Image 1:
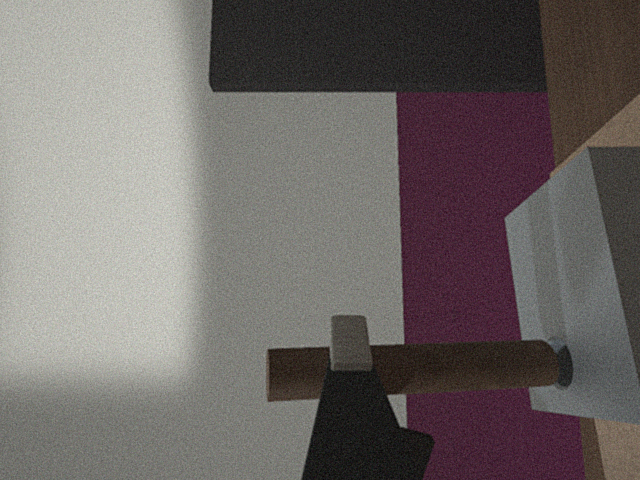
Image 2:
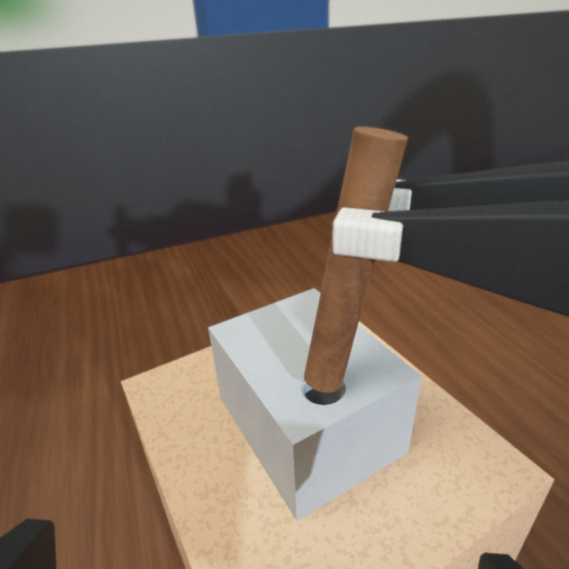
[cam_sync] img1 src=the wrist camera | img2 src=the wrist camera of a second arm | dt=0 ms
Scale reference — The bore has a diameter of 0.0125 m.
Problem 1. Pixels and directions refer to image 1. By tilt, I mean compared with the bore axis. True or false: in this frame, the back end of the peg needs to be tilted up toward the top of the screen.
True

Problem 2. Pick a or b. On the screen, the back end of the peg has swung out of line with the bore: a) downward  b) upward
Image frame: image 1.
a

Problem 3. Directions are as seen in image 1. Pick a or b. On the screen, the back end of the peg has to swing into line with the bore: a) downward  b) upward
b

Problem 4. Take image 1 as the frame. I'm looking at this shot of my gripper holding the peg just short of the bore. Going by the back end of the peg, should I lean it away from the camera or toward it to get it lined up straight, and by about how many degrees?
Away from the camera, 10.4°
